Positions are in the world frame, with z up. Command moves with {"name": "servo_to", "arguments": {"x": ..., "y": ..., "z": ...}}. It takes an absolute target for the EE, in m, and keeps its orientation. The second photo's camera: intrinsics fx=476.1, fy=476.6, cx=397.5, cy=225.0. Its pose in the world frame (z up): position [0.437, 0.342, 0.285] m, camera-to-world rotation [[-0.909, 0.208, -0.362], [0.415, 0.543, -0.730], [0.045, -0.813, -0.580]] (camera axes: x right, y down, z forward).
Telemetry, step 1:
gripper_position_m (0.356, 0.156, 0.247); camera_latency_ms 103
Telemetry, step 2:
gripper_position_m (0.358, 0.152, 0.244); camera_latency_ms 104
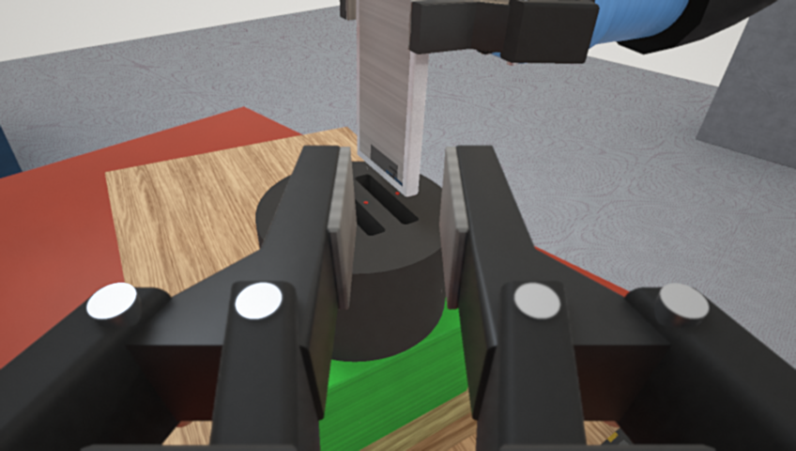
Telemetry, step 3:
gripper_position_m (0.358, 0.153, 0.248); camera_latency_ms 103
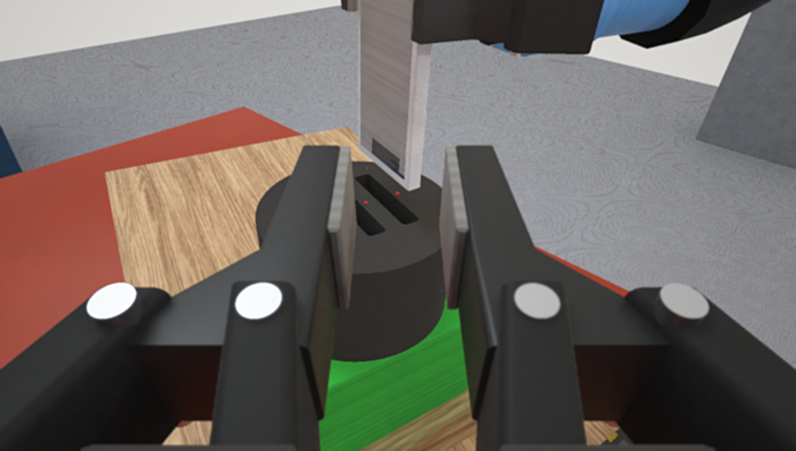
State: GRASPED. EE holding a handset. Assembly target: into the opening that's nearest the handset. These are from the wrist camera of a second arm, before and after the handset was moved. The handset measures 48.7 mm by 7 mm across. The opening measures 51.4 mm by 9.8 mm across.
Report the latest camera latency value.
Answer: 103 ms

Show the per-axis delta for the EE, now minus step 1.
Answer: (0.002, -0.003, 0.001)
